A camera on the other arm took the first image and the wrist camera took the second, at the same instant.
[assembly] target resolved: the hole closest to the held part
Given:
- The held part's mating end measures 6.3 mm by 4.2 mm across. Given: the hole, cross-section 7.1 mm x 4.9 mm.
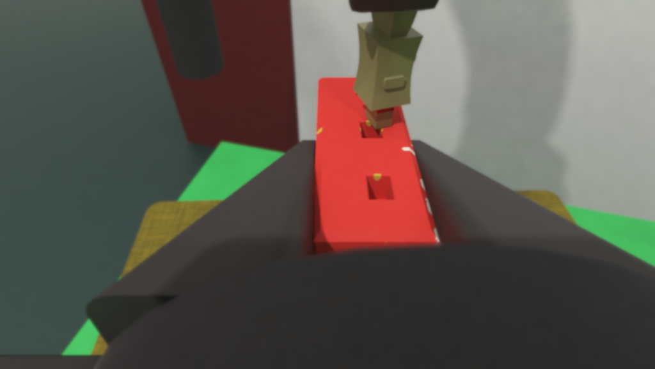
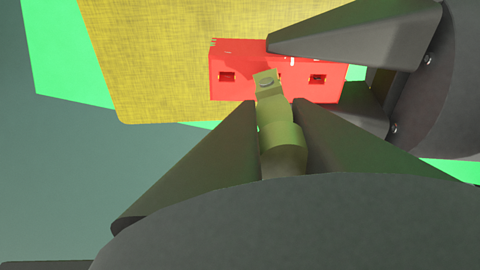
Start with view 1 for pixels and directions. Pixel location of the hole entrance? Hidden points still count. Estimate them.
(371, 129)
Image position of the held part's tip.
(377, 121)
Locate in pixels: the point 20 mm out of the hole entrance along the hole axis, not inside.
(379, 47)
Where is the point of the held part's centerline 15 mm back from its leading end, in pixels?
(385, 63)
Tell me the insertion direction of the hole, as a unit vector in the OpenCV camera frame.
[0.00, 0.74, 0.67]
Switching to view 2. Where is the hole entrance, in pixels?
(272, 78)
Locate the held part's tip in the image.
(265, 74)
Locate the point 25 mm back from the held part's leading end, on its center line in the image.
(271, 104)
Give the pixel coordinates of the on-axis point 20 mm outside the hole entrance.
(277, 101)
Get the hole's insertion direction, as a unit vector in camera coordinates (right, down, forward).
[0.00, -0.62, 0.78]
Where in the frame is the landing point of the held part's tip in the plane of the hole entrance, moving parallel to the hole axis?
(265, 74)
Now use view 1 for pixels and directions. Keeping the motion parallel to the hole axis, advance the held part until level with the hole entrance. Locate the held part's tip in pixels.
(377, 122)
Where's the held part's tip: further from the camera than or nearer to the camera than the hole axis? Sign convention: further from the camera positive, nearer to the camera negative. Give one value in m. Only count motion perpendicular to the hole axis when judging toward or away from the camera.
0.0033
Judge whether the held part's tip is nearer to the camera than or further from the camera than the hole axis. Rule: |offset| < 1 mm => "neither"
further
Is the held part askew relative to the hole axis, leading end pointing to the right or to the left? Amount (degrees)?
left, 1°
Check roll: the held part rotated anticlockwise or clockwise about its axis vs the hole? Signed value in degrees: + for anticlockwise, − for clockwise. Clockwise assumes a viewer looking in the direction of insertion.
19
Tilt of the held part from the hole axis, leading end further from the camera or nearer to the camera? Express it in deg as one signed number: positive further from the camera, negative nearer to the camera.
1
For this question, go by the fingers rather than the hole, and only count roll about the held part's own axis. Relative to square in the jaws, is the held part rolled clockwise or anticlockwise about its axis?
anticlockwise
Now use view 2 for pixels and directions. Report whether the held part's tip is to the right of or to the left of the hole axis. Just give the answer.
left
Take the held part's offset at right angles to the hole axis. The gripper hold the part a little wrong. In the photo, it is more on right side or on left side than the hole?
Left side
